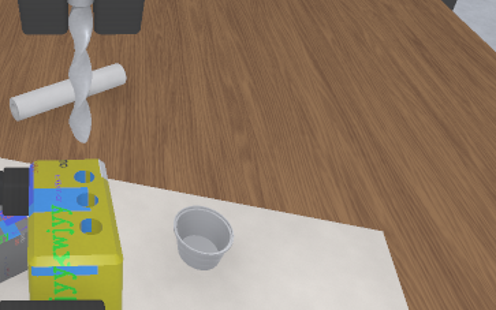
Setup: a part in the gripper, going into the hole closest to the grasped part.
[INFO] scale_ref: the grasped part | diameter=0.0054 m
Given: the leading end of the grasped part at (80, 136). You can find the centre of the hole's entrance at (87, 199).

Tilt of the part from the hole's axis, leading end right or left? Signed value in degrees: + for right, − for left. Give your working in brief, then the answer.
Leading end at (80, 136)
30 mm back along its center line: (80, 28)
If it were straight, that would be at (78, 19)
The difference has a component of 1.5 px right
At about 4.57 px/mm, that's 1.5 / 4.57 = 0.3 mm
Its rear end leans asin(0.3 / 30) = 1° that way, so its leading end points left
Final answer: -1
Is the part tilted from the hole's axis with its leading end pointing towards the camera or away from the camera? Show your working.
Leading end at (80, 136)
30 mm back along its center line: (80, 28)
If it were straight, that would be at (78, 19)
The difference has a component of 7.1 px towards the camera
At about 1.59 px/mm, that's 7.1 / 1.59 = 4.5 mm
Its rear end leans asin(4.5 / 30) = 9° that way, so its leading end points away from the camera
Final answer: Away
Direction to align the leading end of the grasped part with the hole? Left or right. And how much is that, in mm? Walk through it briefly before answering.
Leading end at (80, 136), hole at (87, 199)
Gap along the axis ≈ 18.8 mm
Pushed straight in, it lands at (80, 200)
Its miss has a component of 6.7 px left
Scale that way ≈ 3.97 px/mm
Offset = 6.7 / 3.97 = 1.7 mm
Final answer: Right, 1.7 mm
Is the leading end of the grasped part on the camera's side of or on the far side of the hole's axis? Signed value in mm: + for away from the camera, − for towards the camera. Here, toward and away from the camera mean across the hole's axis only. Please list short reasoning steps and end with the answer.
Leading end at (80, 136), hole at (87, 199)
Gap along the axis ≈ 18.8 mm
Pushed straight in, it lands at (80, 200)
Its miss has a component of 1.0 px towards the camera
Scale that way ≈ 2.59 px/mm
Offset = 1.0 / 2.59 = 0.4 mm
Final answer: -0.4
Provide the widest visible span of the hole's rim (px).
22 px
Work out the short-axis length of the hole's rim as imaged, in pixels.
14 px
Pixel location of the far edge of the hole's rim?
(87, 192)
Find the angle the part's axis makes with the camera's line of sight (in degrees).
49°
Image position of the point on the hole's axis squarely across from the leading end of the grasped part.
(87, 135)
